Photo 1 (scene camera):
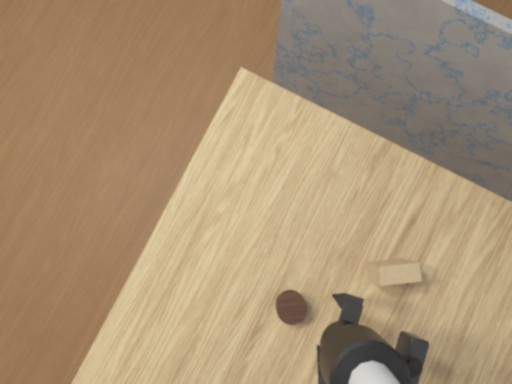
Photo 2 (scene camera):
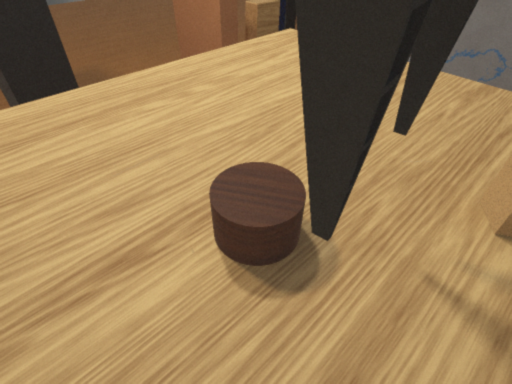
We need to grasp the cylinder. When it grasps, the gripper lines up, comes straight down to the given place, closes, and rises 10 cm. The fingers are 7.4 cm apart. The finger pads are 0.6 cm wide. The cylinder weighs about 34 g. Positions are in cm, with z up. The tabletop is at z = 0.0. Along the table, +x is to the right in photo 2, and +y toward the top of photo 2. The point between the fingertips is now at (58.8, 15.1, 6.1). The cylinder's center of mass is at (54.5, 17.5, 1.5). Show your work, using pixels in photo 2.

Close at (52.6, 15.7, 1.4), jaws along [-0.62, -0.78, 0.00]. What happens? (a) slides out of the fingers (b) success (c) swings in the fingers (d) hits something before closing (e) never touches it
Open fingertips: (158, 290) and (263, 199)
Their height above the table: 1.4 cm
Way in: a finger hits the cylinder at (268, 180).
Answer: d
